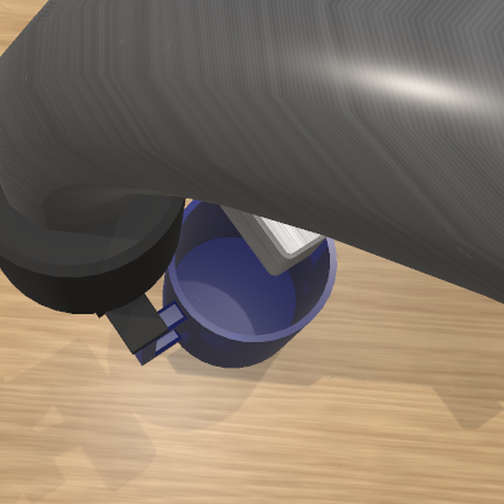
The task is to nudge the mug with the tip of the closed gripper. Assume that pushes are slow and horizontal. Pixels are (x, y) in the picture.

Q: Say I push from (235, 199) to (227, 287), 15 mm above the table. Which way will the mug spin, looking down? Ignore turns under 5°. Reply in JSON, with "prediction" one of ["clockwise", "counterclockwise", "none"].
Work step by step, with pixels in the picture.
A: In the picture, it goes mostly down.
The center of mass is at (230, 289). Projected to the push's height, it's at (225, 300).
The push's line passes through the center of mass.
Pushing down, through the center of mass, slides it with almost no turn.
Answer: {"prediction": "none"}
